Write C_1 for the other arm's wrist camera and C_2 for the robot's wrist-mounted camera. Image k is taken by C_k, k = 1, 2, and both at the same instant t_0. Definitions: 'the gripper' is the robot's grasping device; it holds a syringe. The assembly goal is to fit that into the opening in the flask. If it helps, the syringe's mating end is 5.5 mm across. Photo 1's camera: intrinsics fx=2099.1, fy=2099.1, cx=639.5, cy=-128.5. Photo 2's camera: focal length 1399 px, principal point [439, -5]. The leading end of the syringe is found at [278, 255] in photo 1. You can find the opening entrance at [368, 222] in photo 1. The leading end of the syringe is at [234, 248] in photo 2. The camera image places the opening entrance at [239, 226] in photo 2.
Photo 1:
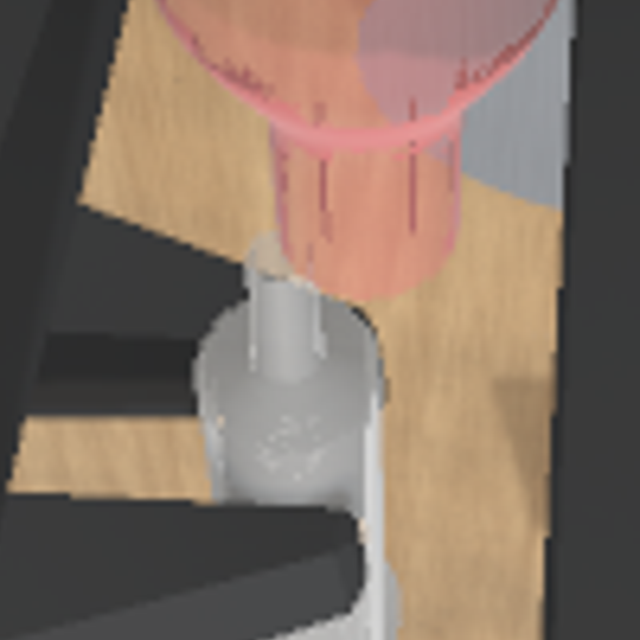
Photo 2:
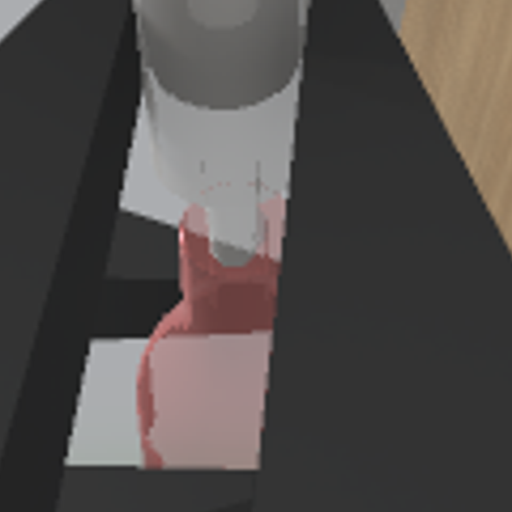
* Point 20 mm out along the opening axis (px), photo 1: [372, 364]
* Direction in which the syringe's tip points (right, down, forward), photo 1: [0.08, -0.67, -0.74]
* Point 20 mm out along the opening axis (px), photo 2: [237, 103]
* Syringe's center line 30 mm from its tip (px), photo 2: [224, 43]
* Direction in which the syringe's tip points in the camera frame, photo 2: [-0.08, 0.70, 0.71]
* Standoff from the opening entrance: 5.3 mm
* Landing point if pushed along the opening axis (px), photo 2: [234, 278]
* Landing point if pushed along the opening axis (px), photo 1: [275, 214]
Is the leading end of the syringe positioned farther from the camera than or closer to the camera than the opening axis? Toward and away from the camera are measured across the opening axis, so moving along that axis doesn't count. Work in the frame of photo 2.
Closer
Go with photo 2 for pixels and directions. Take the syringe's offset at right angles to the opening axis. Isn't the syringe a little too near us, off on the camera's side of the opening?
Yes
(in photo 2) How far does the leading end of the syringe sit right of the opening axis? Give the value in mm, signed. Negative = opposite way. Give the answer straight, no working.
-0.5
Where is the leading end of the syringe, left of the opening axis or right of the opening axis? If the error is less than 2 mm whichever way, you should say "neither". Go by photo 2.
neither
